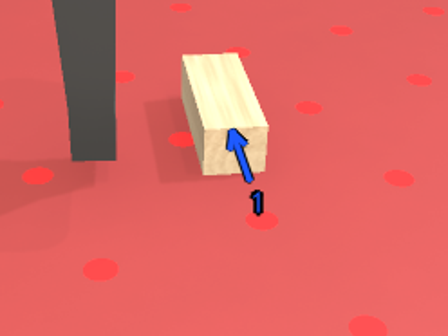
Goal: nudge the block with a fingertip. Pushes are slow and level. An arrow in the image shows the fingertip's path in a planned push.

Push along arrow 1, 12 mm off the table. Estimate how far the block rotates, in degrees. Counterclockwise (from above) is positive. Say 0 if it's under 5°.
0
